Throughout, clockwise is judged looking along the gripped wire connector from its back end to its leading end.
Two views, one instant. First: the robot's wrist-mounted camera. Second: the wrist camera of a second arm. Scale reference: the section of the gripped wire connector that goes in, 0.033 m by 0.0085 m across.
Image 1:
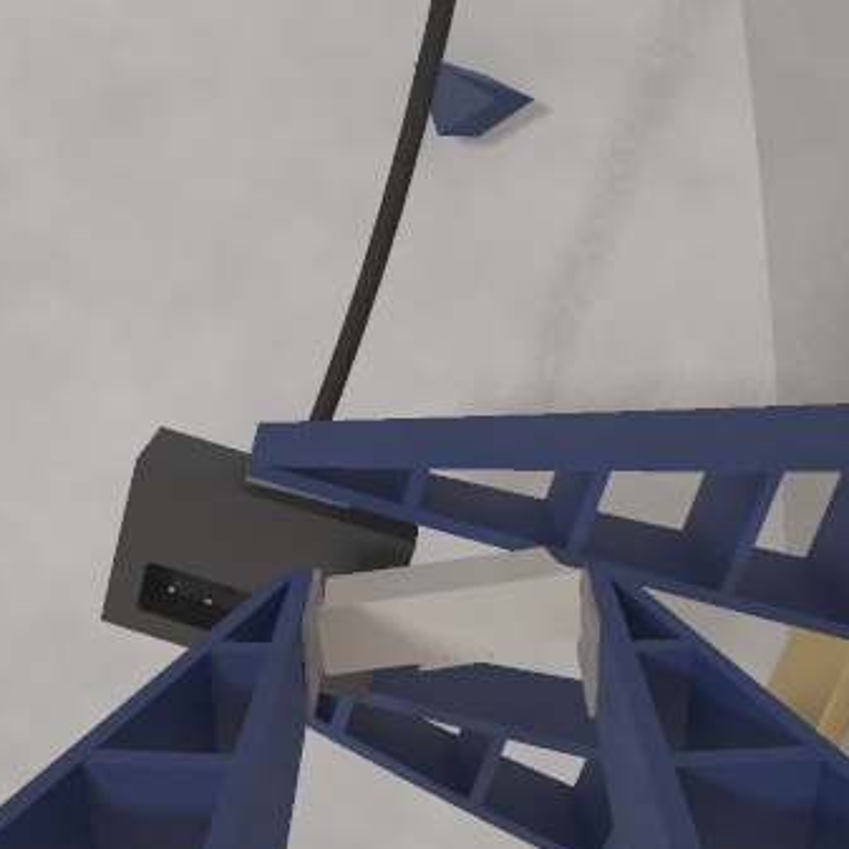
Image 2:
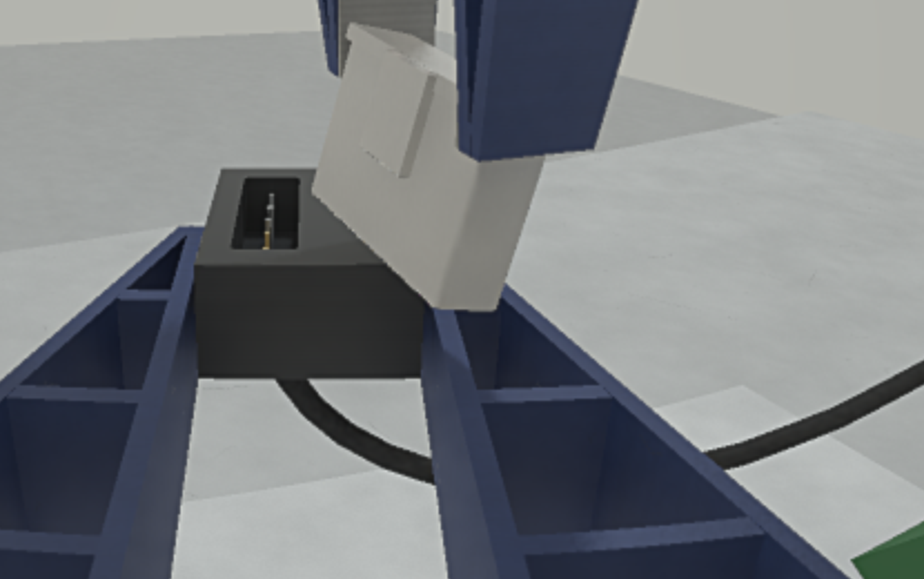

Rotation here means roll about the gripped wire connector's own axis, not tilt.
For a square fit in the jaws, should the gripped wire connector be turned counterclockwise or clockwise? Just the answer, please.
clockwise
